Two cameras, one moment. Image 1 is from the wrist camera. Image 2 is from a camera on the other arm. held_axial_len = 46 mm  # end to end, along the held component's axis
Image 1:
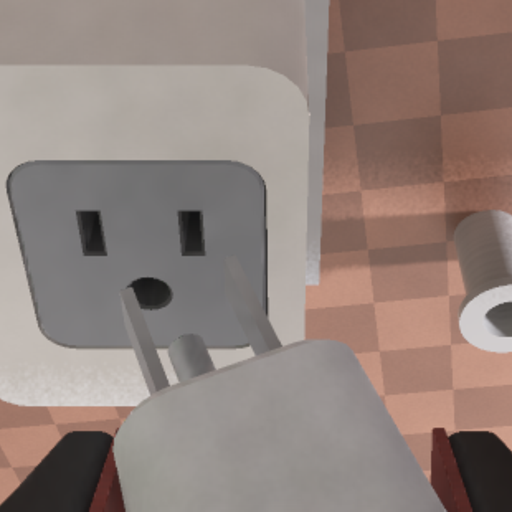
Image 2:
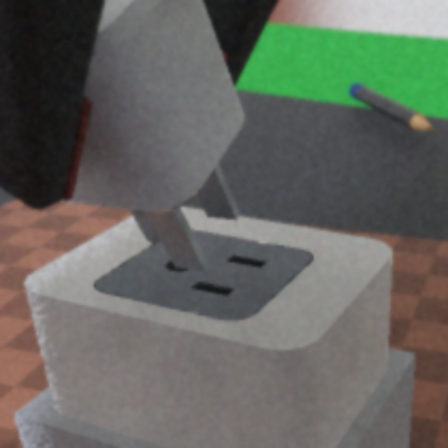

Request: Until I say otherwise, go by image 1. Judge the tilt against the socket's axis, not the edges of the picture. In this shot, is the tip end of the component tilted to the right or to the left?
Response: It's tilted to the left.
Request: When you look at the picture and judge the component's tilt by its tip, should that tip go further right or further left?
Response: The tip should go further right.
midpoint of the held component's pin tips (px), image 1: x=181, y=314
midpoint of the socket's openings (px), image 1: x=145, y=262
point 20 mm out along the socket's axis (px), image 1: x=123, y=390
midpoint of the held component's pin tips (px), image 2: x=185, y=239
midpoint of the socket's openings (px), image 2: x=207, y=269
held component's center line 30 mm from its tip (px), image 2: x=111, y=97
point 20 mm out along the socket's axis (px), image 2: x=197, y=168
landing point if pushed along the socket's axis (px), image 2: x=190, y=281
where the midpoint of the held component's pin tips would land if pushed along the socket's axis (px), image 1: x=187, y=264
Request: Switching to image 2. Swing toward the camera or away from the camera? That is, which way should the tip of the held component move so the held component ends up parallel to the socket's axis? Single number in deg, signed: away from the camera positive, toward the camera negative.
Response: -17
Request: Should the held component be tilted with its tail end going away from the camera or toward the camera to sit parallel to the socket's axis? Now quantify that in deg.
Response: away, 17°
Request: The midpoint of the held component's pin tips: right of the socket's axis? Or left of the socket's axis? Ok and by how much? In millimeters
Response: left, 3.5 mm
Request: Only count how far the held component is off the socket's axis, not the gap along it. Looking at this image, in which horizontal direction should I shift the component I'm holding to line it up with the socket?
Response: To the right.
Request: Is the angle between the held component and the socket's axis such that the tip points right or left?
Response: right
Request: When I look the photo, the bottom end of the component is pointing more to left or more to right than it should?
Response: right
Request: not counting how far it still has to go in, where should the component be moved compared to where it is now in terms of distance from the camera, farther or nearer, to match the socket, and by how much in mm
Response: farther, 4.2 mm
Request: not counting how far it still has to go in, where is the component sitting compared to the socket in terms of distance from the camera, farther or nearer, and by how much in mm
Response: nearer, 4.2 mm
